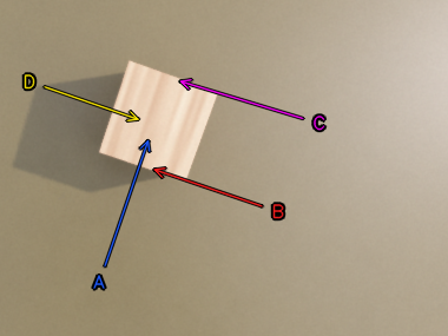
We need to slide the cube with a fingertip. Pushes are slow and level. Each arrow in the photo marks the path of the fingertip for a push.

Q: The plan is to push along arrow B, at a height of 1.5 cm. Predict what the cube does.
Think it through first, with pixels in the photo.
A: The push goes from [261, 206] to [154, 169].
In the photo, it goes mostly left.
The center of mass is at [153, 123].
The push's line passes below the center of mass.
Pushing left, below the center of mass, turns it clockwise.
Answer: It slides, and turns clockwise by about 40° (seen from above).
